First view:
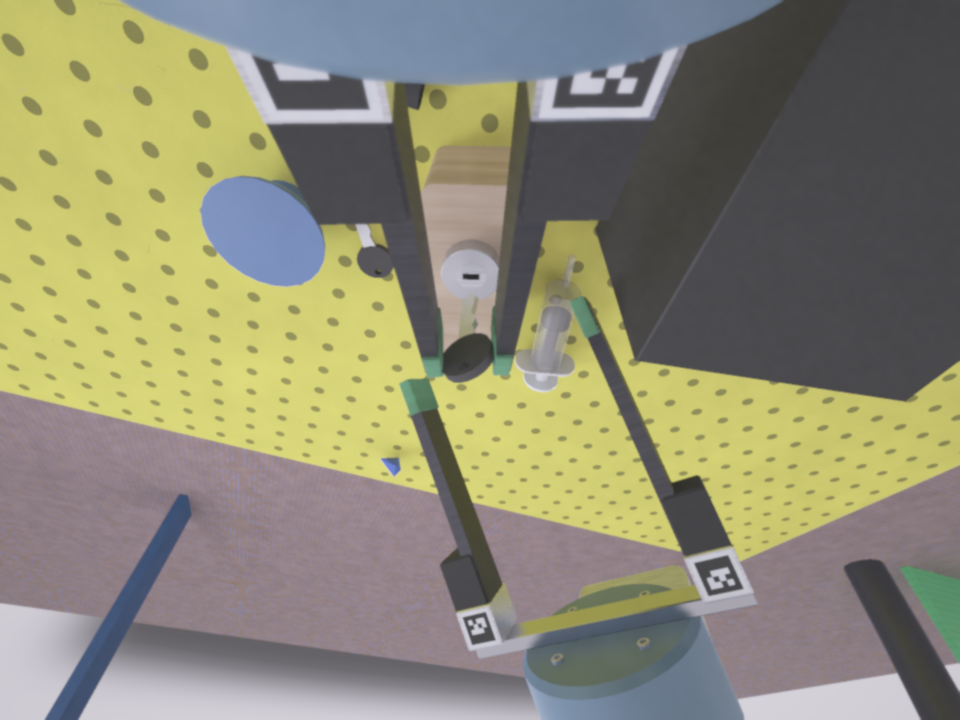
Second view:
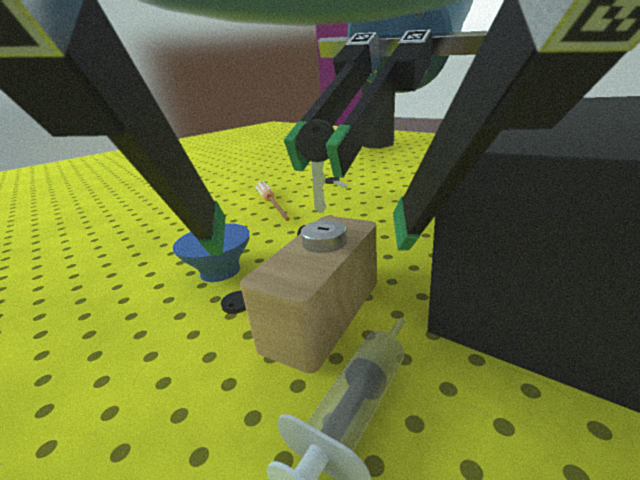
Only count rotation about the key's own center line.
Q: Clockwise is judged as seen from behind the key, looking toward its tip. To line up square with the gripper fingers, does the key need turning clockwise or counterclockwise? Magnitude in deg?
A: 27° clockwise
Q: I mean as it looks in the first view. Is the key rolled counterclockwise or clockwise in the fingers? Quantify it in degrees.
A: 27° counterclockwise
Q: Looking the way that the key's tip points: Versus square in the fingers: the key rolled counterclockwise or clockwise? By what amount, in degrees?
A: 27° counterclockwise
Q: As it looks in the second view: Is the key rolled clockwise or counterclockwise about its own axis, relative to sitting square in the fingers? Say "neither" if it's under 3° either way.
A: counterclockwise
